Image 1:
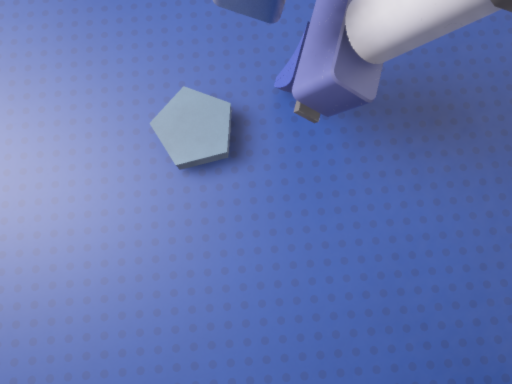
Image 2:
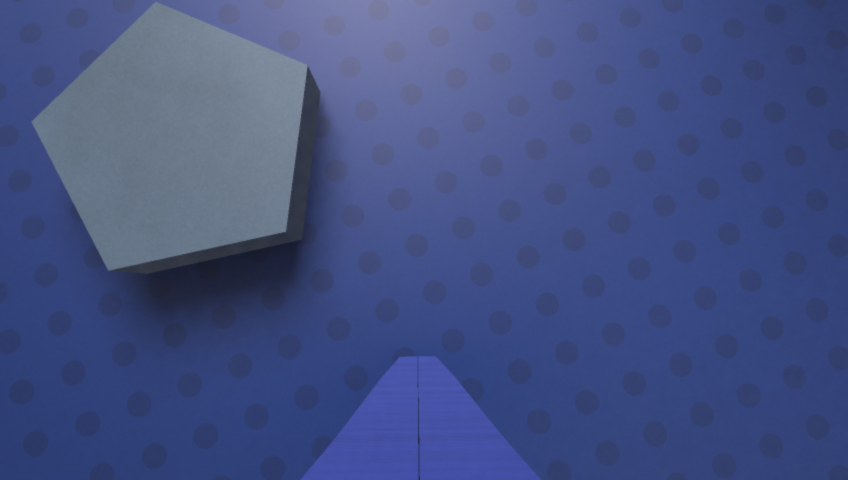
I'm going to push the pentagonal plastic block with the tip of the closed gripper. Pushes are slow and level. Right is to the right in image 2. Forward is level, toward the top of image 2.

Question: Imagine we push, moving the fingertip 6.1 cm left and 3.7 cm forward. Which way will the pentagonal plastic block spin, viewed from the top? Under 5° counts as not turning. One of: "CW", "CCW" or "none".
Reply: CW

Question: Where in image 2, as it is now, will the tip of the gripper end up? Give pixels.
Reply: [186, 221]

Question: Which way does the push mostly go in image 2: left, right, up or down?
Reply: left

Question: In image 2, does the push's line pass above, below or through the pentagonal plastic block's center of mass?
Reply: Below it
